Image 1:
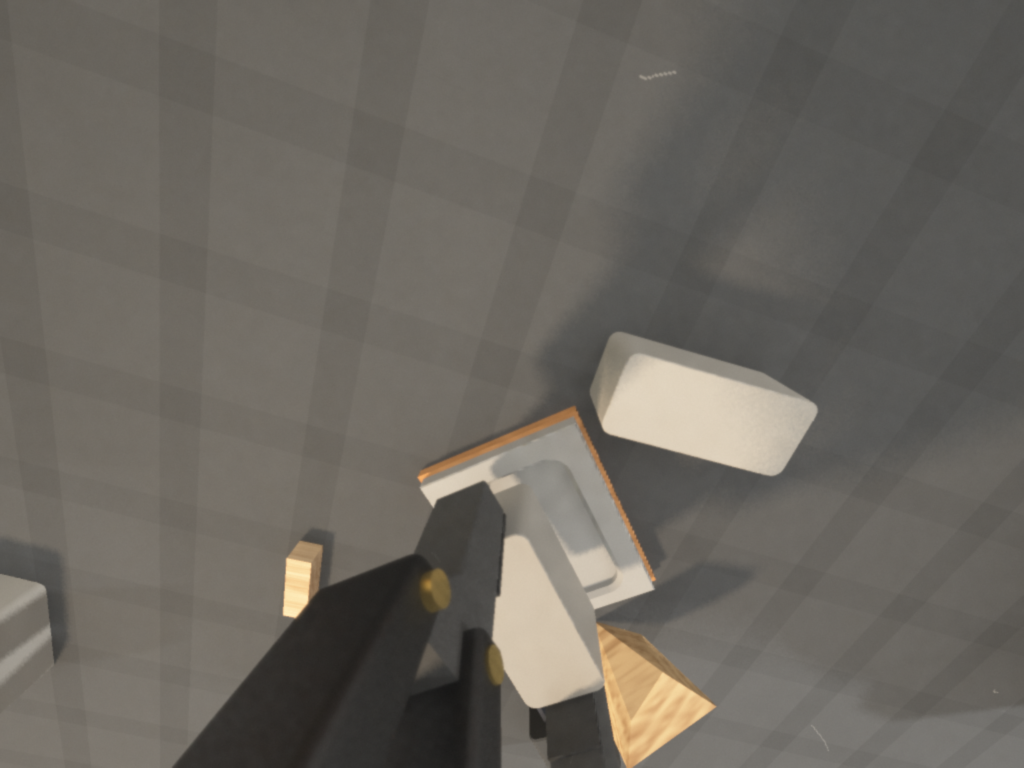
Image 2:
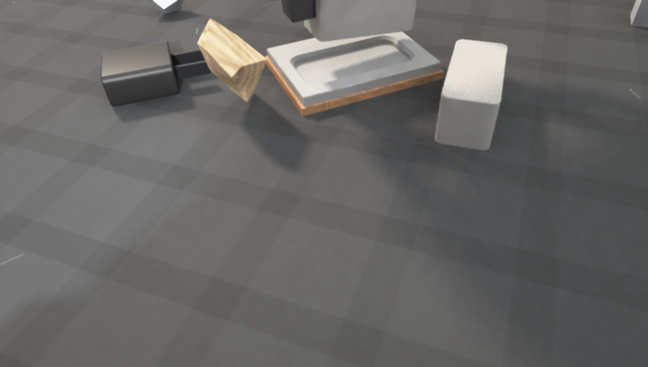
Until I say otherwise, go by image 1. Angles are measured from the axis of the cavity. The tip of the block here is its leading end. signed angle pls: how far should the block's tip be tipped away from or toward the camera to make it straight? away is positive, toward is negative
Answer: -5°
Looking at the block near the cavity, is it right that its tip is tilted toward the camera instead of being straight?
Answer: No
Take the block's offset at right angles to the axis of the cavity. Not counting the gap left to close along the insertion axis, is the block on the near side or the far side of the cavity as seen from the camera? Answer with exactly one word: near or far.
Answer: near
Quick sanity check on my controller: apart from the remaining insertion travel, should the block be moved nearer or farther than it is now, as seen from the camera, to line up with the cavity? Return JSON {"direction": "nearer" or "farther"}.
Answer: {"direction": "farther"}
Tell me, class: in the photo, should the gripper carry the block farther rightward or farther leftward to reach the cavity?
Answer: It should carry it farther rightward.
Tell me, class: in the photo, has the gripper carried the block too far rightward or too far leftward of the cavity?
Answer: It has carried it too far leftward.
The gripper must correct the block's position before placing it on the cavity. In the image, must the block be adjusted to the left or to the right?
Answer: To the right
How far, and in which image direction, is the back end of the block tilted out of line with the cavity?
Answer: 2° to the left
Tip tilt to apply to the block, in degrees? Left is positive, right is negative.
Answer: +2°
